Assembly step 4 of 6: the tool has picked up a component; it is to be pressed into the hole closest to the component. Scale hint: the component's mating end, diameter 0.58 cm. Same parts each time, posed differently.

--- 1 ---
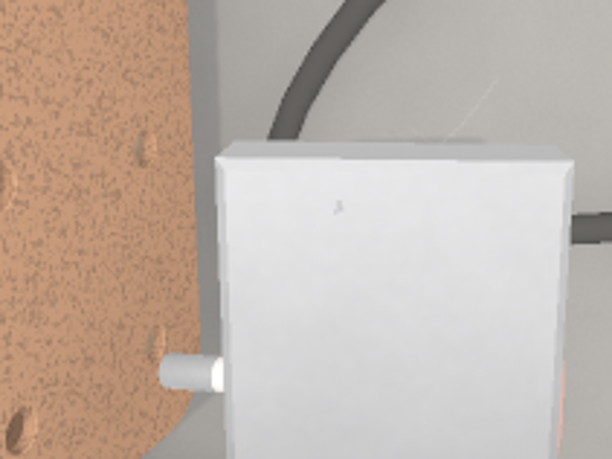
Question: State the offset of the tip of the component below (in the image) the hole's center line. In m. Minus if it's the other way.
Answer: +0.0043

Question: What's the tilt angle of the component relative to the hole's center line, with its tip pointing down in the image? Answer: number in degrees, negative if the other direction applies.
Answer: +2.7

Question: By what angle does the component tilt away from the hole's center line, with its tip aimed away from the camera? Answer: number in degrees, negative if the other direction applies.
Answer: +1.4
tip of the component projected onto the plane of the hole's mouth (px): [129, 365]

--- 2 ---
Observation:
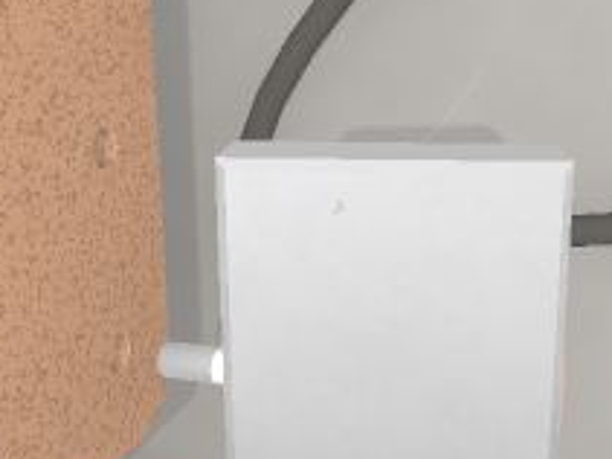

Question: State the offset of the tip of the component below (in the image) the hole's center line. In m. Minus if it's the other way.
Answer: 0.0000

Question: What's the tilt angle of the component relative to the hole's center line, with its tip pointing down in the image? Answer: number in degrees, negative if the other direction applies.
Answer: 0.0

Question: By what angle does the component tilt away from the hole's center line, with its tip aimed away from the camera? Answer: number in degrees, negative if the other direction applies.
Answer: 0.0
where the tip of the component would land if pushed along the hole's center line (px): [118, 352]

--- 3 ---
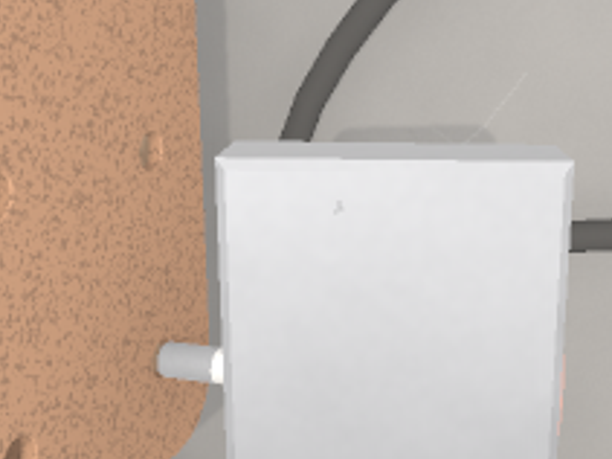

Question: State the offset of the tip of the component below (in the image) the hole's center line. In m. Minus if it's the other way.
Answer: 0.0000

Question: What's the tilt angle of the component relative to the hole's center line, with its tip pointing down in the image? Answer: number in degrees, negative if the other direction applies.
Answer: 0.0

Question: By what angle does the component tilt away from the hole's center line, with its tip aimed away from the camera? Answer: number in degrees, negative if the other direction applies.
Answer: 0.0
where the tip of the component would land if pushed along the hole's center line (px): [163, 358]
